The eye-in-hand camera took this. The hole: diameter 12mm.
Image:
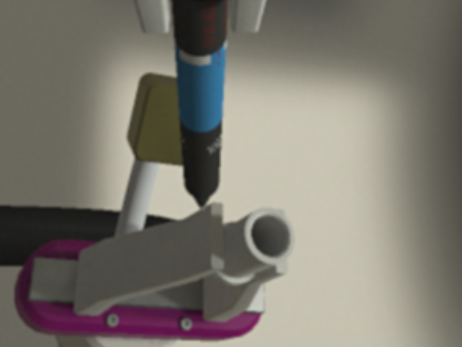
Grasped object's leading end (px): (201, 208)
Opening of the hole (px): (270, 234)
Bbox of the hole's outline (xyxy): [251, 214, 288, 256]
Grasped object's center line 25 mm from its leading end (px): (201, 173)
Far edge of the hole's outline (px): (285, 225)
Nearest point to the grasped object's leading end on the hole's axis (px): (278, 230)
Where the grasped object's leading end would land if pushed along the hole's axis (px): (195, 213)
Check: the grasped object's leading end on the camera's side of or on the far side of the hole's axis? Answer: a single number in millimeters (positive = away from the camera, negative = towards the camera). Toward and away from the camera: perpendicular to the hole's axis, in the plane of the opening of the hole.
-18
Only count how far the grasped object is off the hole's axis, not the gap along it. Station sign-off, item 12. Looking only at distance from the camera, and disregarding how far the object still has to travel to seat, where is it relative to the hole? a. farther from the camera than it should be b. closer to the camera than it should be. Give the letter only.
b
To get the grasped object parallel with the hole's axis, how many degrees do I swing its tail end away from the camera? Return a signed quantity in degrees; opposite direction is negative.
15
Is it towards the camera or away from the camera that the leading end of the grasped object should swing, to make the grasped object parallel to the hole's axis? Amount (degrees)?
15° towards
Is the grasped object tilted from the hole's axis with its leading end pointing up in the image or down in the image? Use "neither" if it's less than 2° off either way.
Down
